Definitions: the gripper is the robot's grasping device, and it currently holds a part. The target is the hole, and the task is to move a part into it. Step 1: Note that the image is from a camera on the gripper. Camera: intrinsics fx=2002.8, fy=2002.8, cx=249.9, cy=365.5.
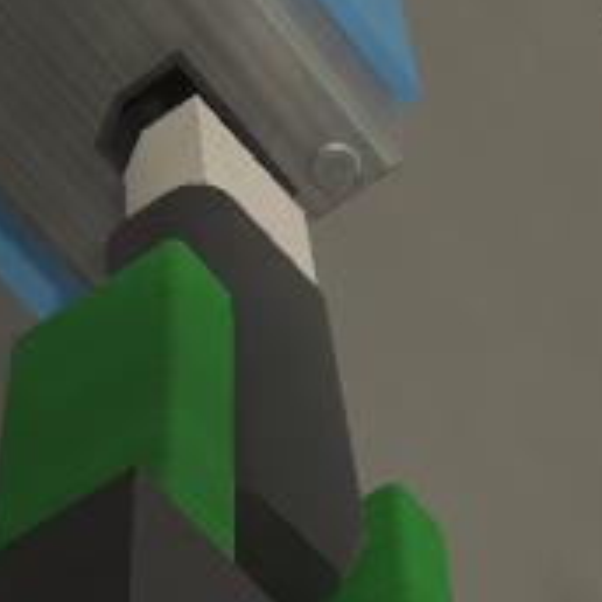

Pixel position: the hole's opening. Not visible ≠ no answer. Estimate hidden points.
(188, 158)
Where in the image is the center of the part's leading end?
(207, 183)
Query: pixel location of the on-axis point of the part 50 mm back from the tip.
(245, 531)
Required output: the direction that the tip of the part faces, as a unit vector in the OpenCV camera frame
[-0.08, -0.63, 0.77]
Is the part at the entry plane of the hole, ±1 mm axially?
no
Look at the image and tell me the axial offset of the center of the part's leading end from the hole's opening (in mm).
7.6 mm
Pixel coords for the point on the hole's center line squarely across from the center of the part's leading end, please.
(188, 195)
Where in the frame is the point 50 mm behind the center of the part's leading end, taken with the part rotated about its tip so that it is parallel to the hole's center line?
(214, 496)
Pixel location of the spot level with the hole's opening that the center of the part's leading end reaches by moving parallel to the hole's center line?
(206, 146)
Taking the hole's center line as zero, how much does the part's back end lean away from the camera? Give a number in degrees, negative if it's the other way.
4
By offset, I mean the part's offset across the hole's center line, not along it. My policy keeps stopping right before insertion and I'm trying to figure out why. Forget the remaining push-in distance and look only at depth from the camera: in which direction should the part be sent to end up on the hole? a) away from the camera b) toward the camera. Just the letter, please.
a
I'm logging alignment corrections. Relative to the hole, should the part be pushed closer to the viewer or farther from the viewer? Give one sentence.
It should be pushed farther from the viewer.
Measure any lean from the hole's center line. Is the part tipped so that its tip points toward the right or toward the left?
Its tip points toward the left.
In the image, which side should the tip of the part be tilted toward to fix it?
Right
